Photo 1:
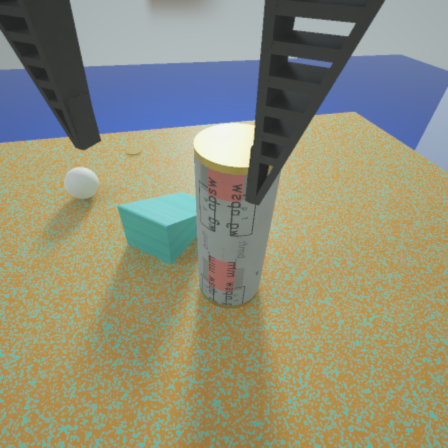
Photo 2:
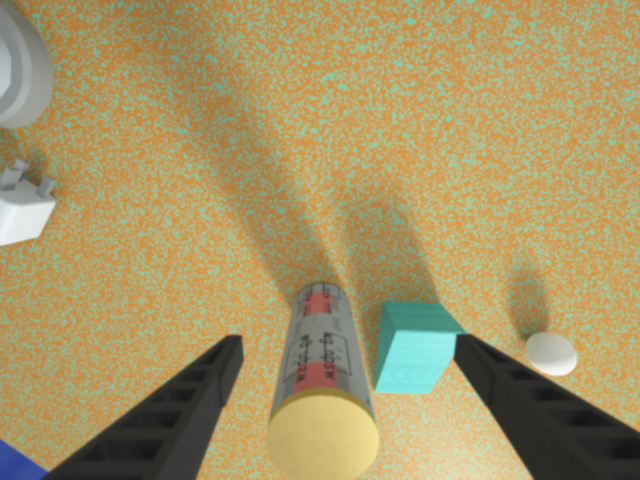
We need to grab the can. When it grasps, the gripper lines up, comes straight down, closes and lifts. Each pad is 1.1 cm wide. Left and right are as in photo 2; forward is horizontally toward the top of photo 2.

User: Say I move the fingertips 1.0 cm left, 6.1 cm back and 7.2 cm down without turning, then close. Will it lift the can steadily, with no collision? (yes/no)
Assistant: yes

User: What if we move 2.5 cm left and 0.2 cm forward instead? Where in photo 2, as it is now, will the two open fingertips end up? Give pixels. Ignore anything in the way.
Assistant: (175, 342) and (386, 341)

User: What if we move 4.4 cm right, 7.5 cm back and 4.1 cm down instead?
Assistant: (346, 418) and (483, 418)

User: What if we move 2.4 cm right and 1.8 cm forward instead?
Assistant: (307, 302) and (527, 301)

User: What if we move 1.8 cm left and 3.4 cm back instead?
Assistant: (204, 422) and (400, 421)
